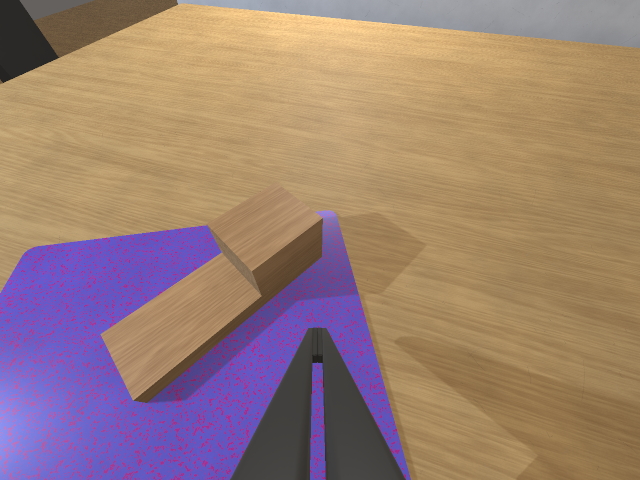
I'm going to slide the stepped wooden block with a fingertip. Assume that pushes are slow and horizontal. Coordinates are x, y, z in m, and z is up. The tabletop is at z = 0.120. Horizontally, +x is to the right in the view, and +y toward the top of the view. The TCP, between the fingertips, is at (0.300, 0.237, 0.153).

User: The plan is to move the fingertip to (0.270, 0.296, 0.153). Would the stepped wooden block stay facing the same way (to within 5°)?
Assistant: No.

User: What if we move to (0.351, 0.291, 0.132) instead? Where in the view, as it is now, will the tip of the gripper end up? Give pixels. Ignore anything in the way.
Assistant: (383, 269)

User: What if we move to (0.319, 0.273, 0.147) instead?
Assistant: (345, 281)

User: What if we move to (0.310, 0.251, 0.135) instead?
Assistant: (332, 317)

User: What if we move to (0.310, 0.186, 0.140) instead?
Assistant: (336, 439)

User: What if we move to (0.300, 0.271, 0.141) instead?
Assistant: (317, 287)

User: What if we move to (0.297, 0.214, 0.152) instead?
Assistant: (311, 374)
